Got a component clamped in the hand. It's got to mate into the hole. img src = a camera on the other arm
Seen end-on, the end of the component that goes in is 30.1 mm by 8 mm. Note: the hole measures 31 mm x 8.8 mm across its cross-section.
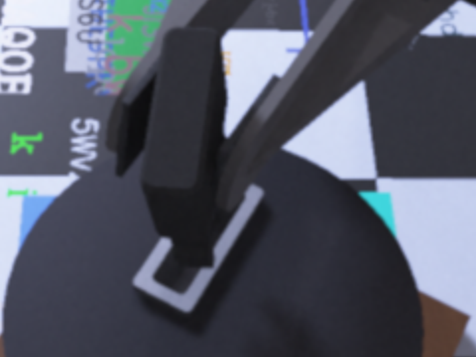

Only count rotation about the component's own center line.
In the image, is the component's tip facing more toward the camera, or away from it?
away
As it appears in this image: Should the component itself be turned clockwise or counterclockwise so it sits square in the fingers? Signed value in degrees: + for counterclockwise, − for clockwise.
-22
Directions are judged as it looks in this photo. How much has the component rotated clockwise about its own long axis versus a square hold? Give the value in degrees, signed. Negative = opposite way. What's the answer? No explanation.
-22
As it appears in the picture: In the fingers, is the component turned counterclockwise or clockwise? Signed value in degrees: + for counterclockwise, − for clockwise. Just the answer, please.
22
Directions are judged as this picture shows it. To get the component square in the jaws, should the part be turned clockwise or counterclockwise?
clockwise
